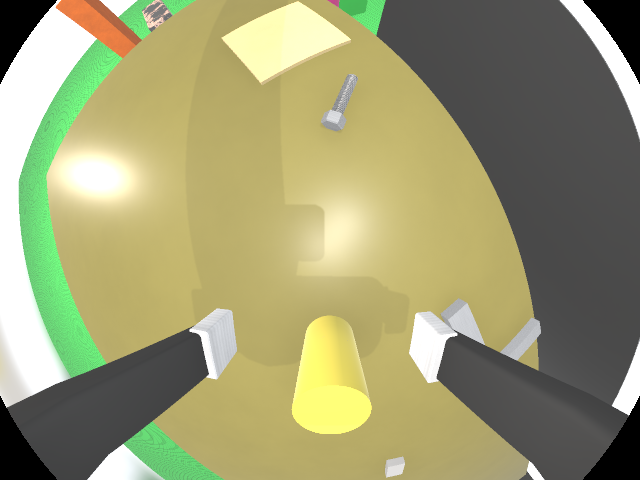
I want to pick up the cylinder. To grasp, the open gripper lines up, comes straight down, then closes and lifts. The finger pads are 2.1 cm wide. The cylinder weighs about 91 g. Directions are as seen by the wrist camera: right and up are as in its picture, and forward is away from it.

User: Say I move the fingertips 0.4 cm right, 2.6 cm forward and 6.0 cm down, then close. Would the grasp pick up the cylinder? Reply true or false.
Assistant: false

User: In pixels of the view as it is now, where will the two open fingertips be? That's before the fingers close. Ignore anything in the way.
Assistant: [263, 393] and [391, 393]
